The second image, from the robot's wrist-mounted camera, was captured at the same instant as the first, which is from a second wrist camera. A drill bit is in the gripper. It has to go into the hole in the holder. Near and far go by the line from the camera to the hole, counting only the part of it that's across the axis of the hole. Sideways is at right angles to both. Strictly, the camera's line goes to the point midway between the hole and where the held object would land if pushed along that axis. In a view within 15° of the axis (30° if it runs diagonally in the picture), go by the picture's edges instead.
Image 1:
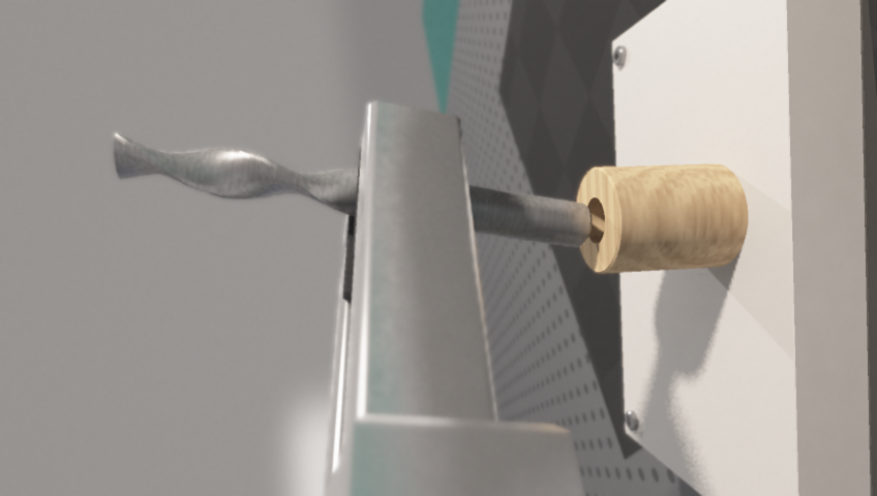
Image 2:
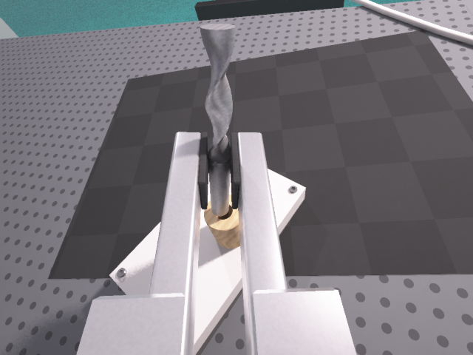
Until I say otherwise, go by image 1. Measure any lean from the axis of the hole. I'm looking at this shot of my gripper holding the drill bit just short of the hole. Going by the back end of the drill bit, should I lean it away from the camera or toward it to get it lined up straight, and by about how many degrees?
Away from the camera, 7°
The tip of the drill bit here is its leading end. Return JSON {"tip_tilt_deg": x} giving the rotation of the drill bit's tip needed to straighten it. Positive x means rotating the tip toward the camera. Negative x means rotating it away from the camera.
{"tip_tilt_deg": 7}
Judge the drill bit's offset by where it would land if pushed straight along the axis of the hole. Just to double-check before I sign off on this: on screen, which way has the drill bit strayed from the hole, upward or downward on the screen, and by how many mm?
Downward, 1 mm
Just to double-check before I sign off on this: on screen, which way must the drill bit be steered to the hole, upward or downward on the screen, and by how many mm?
Upward, 1 mm
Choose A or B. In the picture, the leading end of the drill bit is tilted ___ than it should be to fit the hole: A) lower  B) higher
A
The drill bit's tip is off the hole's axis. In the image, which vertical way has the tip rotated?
Down
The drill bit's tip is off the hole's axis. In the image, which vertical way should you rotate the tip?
Up
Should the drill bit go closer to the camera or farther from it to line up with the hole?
Closer
